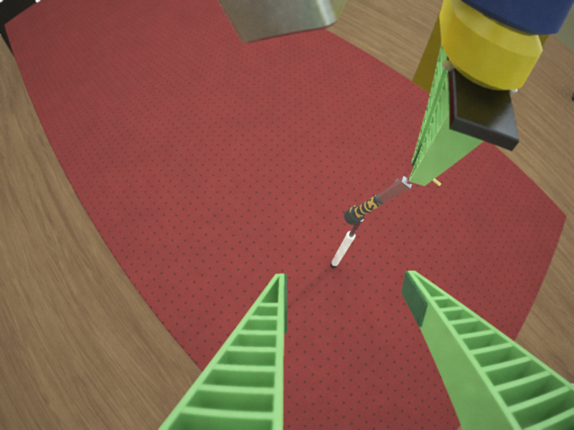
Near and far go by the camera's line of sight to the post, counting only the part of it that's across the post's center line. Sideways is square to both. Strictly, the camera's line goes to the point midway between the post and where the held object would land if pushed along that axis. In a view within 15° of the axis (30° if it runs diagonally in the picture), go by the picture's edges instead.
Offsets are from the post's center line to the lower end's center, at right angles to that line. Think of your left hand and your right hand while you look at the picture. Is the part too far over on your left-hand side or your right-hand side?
It's too far over on the left-hand side.

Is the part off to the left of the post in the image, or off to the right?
It's off to the left.

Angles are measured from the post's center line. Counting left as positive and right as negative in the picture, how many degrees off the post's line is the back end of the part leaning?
-17°

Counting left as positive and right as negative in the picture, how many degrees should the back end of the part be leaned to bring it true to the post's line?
17°
